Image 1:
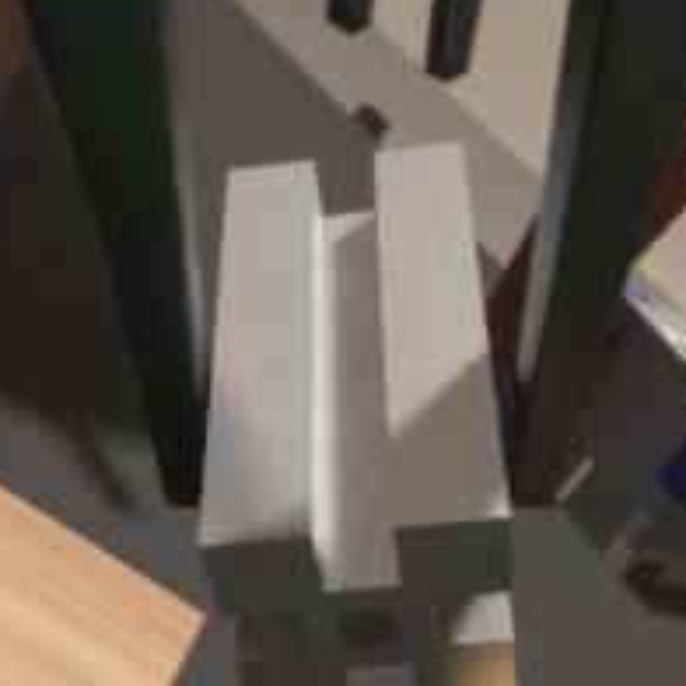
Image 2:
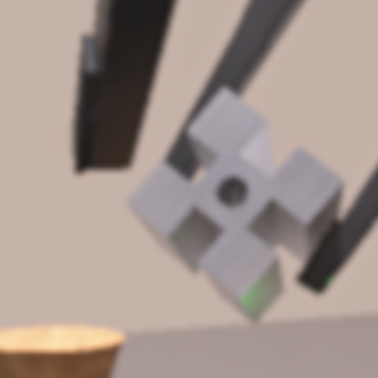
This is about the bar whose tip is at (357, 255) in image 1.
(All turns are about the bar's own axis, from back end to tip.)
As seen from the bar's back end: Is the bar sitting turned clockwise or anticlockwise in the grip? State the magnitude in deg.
8.0 degrees anticlockwise
